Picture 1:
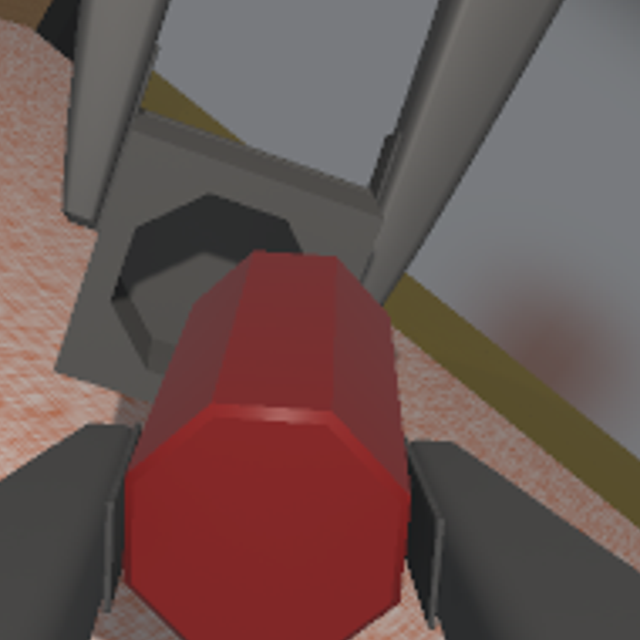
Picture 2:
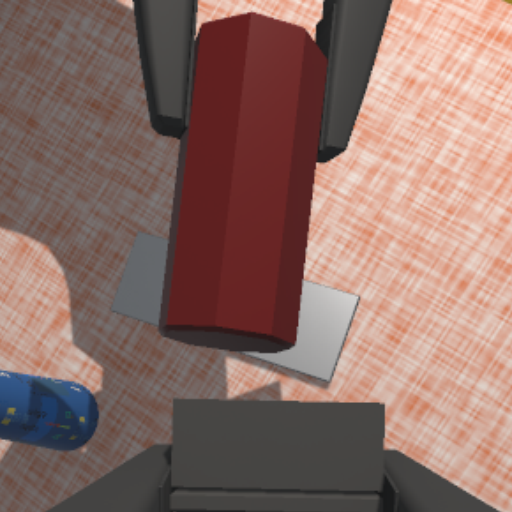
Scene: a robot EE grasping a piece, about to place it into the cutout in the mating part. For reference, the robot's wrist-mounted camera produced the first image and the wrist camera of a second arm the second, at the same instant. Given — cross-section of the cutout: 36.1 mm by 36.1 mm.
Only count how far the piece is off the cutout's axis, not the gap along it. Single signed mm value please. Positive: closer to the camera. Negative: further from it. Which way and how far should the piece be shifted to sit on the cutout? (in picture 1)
5
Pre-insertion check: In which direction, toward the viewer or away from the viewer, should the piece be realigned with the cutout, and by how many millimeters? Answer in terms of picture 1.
Toward the viewer, 5 mm
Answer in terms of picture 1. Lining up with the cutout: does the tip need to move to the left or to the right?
left
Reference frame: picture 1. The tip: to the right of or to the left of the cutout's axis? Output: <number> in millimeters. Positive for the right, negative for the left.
13
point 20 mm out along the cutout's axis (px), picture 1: (214, 331)
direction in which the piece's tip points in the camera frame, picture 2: [-0.11, 0.99, -0.02]
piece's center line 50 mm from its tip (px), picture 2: (247, 154)
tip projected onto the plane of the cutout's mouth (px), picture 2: (224, 404)
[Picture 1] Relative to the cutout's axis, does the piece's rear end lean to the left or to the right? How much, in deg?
left, 4.9°
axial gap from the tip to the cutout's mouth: 16 mm
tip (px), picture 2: (225, 342)
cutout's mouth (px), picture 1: (215, 296)
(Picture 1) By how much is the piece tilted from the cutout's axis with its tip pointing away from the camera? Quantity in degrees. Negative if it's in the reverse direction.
1.8
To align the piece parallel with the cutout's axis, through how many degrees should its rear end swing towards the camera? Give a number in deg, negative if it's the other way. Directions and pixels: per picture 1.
-1.8
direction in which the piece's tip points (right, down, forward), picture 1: [0.07, -0.32, 0.94]
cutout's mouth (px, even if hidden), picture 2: (276, 405)
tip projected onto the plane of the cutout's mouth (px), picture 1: (285, 318)
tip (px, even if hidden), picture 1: (289, 346)
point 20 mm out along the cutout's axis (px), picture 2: (277, 329)
